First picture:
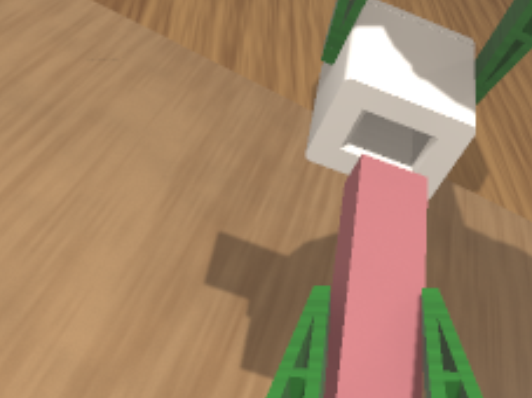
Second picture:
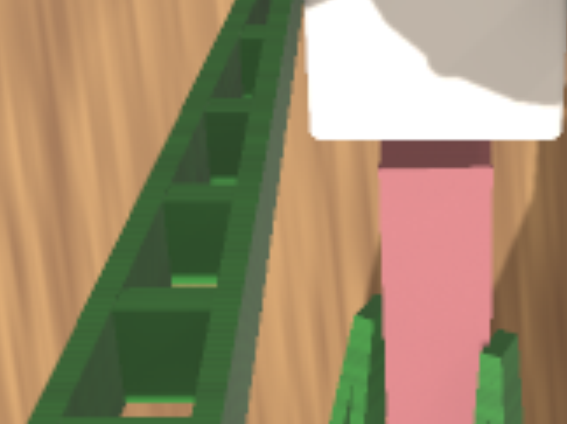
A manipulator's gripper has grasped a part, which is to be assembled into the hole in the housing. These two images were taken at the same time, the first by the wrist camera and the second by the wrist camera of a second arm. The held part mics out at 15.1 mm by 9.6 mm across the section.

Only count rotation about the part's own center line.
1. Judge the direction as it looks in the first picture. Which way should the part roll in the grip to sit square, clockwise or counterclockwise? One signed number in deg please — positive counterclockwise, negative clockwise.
23

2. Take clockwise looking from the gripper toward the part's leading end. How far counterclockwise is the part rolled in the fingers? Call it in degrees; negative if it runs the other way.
-23
